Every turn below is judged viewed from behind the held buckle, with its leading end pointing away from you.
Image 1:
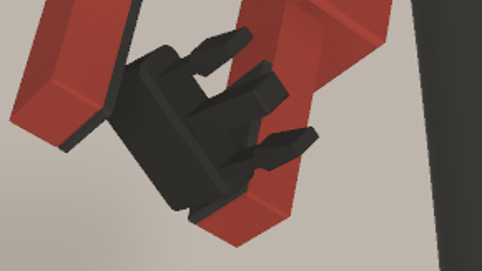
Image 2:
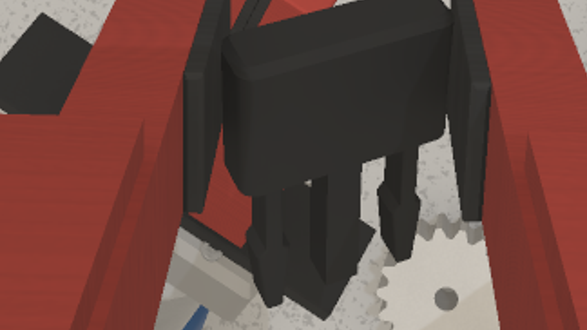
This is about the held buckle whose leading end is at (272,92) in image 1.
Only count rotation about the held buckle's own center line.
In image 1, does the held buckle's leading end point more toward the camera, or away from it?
toward

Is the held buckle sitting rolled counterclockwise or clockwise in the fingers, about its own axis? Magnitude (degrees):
26° counterclockwise
